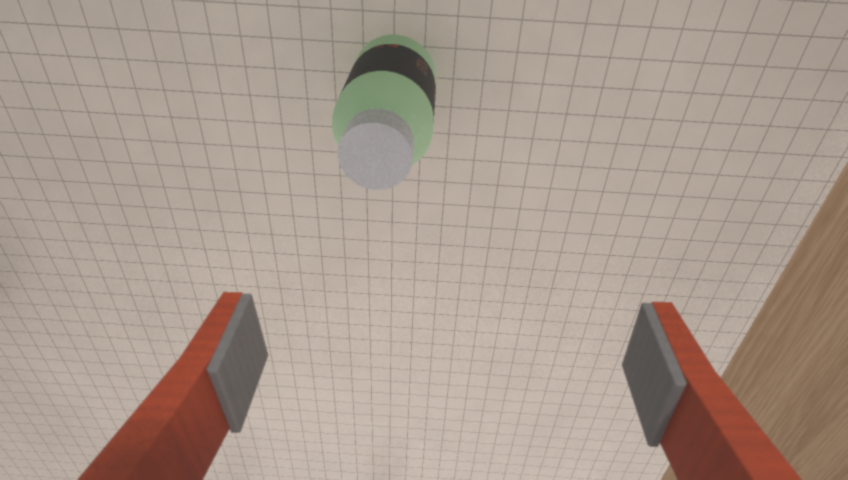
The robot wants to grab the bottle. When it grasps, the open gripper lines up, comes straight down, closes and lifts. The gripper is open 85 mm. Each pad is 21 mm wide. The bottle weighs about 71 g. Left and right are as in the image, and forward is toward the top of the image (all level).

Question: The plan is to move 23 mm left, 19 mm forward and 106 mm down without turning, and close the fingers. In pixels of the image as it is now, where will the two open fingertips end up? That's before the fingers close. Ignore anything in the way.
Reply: (272, 81) and (500, 82)

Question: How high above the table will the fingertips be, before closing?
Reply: 70 mm

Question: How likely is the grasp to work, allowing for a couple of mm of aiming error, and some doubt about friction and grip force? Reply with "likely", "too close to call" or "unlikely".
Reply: unlikely

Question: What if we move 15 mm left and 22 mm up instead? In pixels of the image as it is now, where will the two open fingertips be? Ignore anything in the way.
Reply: (155, 403) and (583, 416)

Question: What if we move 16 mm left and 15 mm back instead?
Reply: (209, 364) and (551, 373)

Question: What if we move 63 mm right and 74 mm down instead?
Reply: (505, 174) and (761, 177)

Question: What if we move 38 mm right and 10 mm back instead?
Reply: (424, 359) and (784, 369)

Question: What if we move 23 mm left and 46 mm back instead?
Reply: (211, 435) and (509, 445)

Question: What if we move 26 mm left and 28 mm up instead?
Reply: (87, 426) and (531, 441)

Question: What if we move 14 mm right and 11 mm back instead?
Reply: (324, 358) and (677, 368)

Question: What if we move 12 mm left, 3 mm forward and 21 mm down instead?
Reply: (235, 256) and (562, 263)
